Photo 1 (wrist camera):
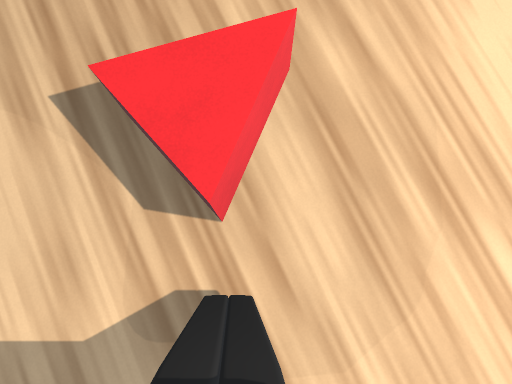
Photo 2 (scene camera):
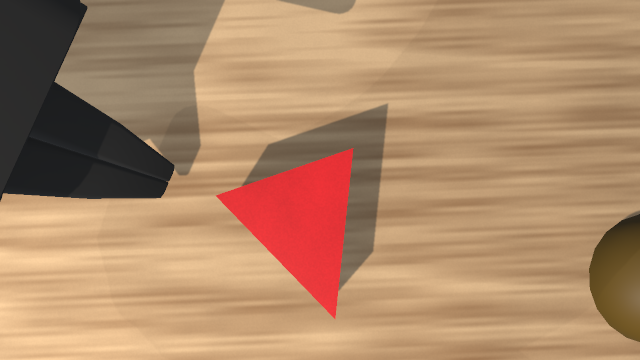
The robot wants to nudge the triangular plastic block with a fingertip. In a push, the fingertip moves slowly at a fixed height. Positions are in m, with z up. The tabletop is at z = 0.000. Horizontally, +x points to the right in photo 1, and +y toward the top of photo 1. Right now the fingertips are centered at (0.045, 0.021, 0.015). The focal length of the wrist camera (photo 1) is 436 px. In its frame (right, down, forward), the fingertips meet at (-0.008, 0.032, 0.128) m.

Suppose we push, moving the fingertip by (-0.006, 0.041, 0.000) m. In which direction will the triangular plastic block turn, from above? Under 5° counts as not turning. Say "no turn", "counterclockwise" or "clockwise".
no turn
